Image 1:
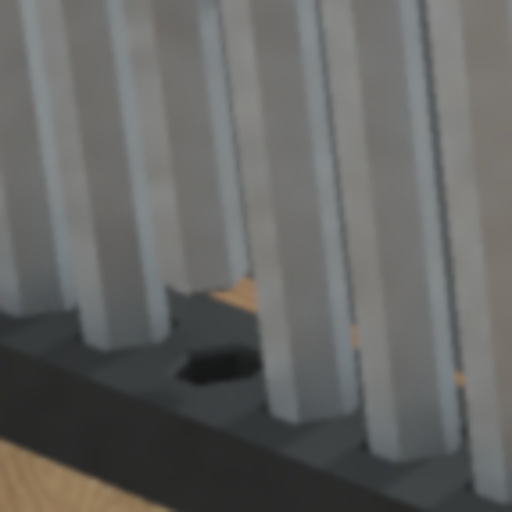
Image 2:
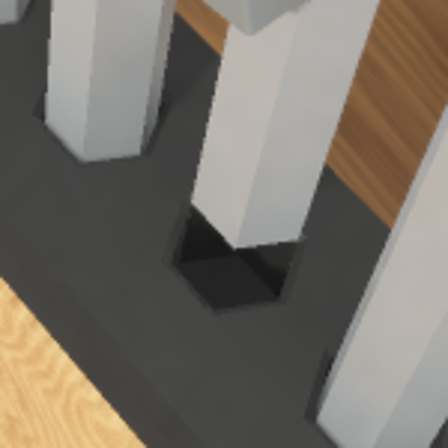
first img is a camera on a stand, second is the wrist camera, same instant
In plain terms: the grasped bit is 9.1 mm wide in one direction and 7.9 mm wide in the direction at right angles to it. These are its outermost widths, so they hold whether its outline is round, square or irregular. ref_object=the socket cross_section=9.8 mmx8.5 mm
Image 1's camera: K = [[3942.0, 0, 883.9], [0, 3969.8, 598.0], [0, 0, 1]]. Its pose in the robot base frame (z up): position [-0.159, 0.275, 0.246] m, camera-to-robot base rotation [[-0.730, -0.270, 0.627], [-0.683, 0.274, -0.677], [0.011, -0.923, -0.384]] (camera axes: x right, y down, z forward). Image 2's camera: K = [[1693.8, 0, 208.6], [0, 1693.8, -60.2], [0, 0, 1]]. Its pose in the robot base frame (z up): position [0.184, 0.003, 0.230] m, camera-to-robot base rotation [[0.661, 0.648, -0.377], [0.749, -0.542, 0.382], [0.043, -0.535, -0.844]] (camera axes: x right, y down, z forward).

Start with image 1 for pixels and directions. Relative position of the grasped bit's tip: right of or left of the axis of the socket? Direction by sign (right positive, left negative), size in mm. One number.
0
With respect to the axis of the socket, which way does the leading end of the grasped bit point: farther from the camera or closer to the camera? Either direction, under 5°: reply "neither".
neither
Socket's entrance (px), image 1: [218, 364]
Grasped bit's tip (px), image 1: [205, 281]
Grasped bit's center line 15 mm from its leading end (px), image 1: [187, 141]
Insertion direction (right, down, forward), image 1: [0.05, 0.90, 0.44]
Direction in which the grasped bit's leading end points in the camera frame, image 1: [0.05, 0.90, 0.44]
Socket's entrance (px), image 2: [235, 248]
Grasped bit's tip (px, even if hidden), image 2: [253, 196]
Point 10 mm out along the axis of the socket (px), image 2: [252, 187]
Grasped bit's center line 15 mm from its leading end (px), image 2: [283, 89]
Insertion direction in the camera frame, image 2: [-0.11, 0.58, 0.81]
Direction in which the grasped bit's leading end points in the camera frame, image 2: [-0.10, 0.58, 0.81]
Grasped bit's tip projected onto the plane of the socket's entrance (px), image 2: [238, 251]
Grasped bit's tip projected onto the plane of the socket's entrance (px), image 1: [216, 364]
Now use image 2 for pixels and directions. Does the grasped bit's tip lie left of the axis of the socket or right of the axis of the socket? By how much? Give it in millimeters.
0 mm
